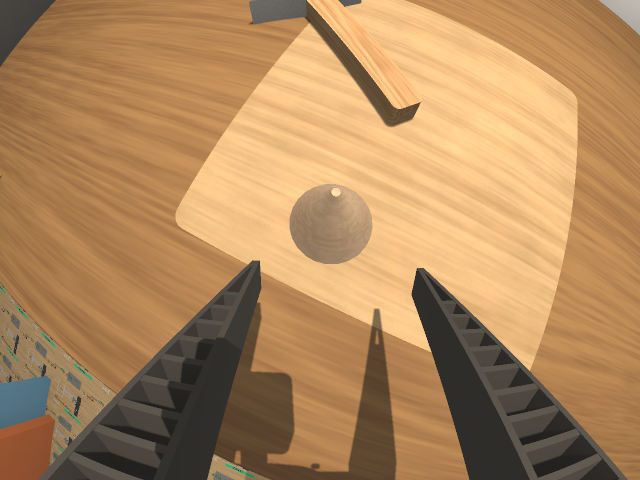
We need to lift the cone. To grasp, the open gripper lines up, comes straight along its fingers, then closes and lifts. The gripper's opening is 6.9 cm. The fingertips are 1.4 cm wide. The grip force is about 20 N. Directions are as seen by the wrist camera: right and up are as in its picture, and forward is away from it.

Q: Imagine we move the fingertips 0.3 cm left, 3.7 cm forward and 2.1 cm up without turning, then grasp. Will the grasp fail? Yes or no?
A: Yes

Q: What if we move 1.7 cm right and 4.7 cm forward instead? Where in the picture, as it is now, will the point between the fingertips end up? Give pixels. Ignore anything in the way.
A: (362, 268)

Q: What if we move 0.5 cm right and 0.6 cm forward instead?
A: (349, 277)

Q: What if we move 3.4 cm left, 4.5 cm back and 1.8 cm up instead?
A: (233, 236)

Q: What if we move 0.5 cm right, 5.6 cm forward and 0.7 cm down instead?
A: (340, 279)
